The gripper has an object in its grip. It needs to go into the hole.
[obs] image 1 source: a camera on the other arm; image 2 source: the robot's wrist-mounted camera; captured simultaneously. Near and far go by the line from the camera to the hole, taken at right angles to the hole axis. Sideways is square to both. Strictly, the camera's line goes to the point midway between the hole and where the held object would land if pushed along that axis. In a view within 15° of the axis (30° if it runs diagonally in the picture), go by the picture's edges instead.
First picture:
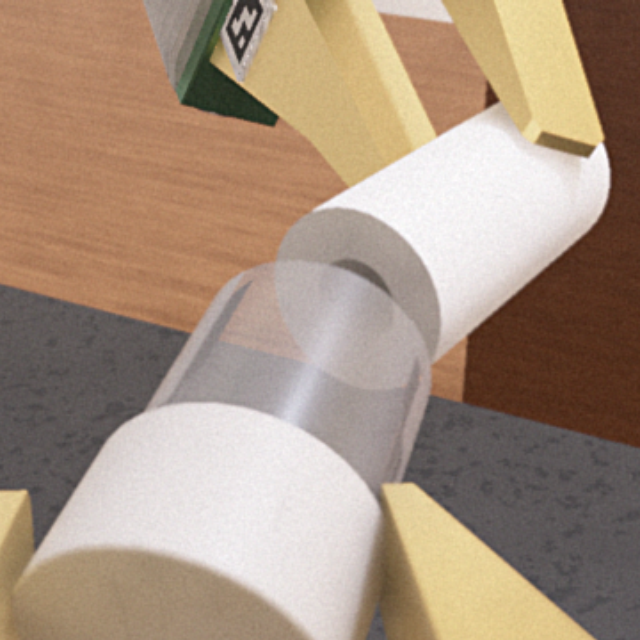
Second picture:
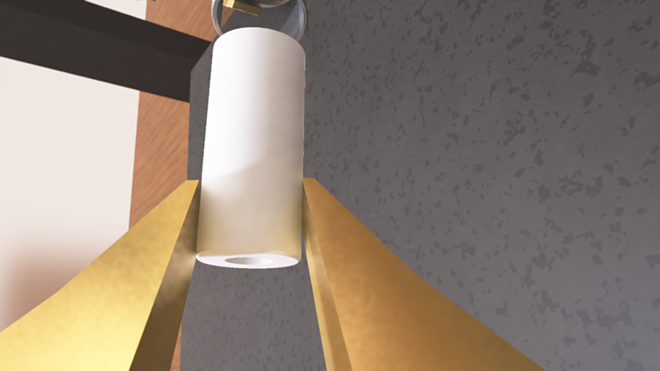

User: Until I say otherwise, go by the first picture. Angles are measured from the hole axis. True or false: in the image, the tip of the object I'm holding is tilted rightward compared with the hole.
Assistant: False
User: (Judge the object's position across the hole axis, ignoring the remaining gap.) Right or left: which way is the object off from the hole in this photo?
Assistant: It's off to the right.
